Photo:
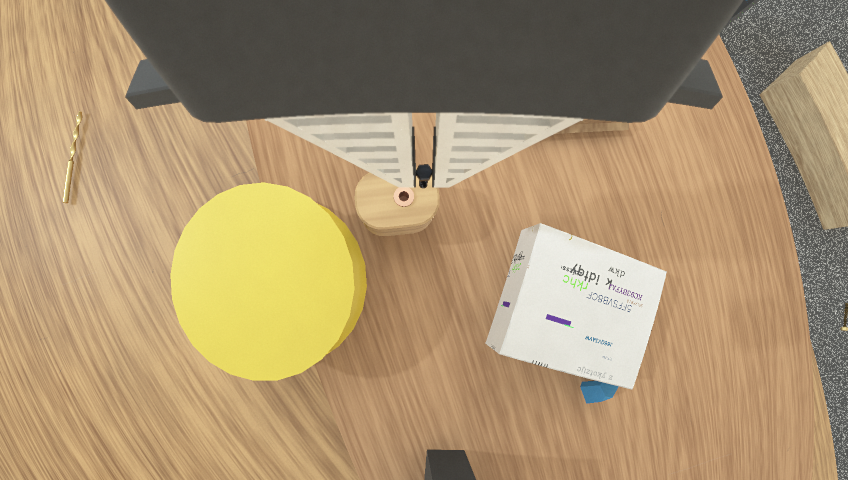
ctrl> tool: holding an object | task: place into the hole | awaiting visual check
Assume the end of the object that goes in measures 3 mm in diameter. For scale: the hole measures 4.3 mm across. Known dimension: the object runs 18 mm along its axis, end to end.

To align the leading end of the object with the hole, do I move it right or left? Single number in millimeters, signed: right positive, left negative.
-6
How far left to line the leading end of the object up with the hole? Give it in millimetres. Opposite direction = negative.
6
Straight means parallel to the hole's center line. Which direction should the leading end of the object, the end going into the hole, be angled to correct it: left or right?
left
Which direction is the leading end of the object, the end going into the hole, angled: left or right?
right
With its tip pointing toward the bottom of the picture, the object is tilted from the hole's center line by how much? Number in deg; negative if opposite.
0
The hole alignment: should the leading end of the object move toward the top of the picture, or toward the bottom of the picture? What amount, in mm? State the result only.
Up, 2 mm
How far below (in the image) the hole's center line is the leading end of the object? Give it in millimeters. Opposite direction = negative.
2
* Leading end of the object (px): [423, 184]
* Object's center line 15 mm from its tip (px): [423, 174]
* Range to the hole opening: 17.4 cm
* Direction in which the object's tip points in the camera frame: [-0.02, 0.08, 1.00]
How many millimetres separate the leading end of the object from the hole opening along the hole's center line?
Unclear when looking along the axis: probably 27 to 45 mm. A side view would settle it.
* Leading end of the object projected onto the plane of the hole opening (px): [418, 201]
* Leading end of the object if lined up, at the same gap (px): [405, 177]
